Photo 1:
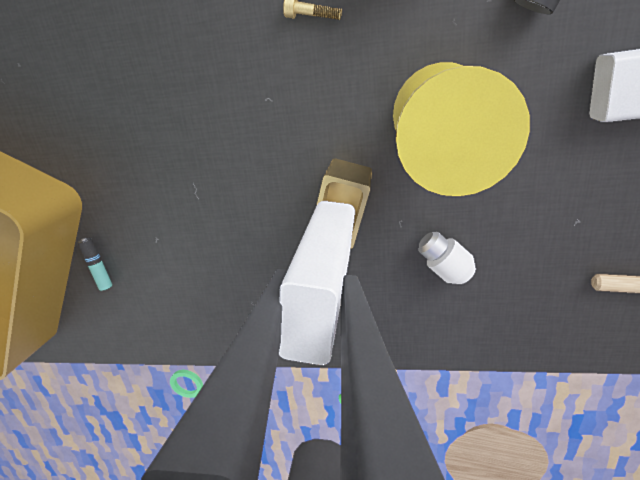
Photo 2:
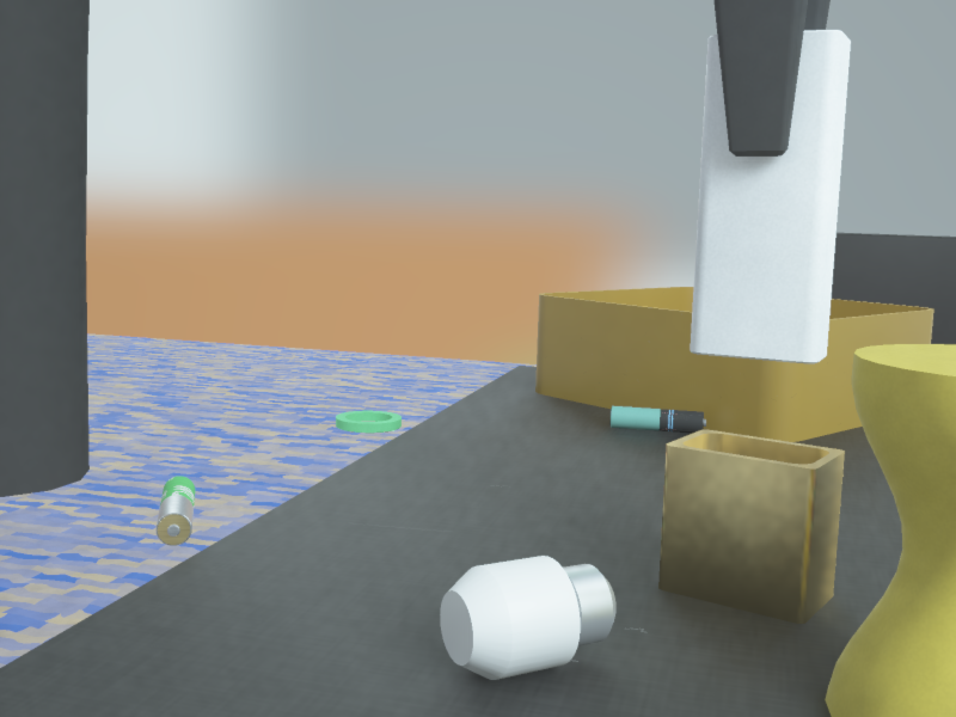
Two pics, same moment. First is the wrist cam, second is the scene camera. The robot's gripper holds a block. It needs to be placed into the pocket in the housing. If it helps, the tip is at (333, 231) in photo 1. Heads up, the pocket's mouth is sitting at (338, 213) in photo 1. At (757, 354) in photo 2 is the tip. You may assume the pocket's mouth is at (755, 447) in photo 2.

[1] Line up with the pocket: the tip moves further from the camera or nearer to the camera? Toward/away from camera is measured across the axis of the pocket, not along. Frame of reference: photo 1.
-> Nearer

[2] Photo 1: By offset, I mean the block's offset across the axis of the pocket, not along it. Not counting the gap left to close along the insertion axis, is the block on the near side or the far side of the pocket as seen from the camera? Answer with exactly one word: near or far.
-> far

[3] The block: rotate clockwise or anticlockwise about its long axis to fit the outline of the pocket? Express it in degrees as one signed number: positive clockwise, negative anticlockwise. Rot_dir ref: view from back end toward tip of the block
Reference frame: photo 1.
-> +8.3

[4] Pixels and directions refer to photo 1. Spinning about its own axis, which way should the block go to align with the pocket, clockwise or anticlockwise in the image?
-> It should go clockwise.

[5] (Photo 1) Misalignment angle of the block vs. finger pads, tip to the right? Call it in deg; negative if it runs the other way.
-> +6.5
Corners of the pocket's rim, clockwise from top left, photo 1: (327, 179), (365, 189), (349, 244), (314, 235)
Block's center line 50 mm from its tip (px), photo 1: (319, 279)
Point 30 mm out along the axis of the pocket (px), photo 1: (332, 233)
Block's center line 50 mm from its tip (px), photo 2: (770, 166)
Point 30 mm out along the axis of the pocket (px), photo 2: (762, 338)
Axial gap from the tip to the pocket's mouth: 25.6 mm
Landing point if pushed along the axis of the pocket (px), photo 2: (751, 447)
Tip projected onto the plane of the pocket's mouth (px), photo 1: (338, 214)
